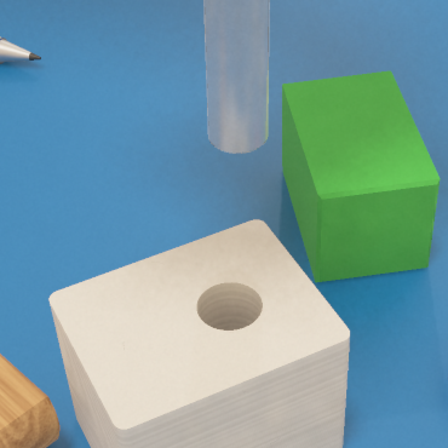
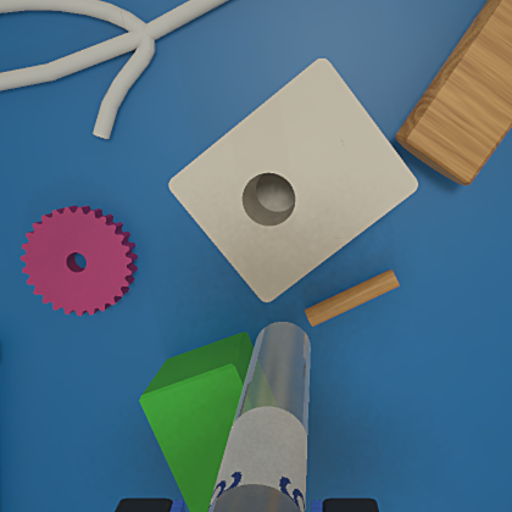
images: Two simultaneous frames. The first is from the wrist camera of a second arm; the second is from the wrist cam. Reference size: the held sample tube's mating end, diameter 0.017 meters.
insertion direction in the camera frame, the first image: [0.05, 0.69, 0.72]
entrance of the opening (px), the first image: [229, 305]
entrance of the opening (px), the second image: [268, 199]
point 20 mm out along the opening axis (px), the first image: [226, 252]
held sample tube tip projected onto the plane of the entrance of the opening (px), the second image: [286, 323]
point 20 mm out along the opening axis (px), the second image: [263, 205]
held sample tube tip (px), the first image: [238, 138]
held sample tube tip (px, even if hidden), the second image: [283, 346]
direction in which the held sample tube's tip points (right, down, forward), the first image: [0.03, 0.73, 0.68]
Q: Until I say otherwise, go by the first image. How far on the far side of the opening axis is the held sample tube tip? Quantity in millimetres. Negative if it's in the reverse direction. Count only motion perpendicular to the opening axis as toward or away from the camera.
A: 43.1
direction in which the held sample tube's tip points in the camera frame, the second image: [0.01, -0.24, 0.97]
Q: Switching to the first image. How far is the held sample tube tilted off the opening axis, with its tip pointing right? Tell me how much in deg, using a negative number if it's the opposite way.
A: -1
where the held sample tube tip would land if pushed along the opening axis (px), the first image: [240, 200]
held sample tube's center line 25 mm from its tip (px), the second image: [277, 385]
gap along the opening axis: 23.2 mm
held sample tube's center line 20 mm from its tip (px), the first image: [237, 76]
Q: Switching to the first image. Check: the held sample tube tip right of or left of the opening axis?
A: right
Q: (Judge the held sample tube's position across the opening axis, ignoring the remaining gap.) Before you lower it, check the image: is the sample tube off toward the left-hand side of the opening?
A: No
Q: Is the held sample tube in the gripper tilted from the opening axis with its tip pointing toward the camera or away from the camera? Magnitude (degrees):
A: toward, 3 deg
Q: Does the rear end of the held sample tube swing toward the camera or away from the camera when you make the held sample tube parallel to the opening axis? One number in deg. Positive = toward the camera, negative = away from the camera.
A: 3
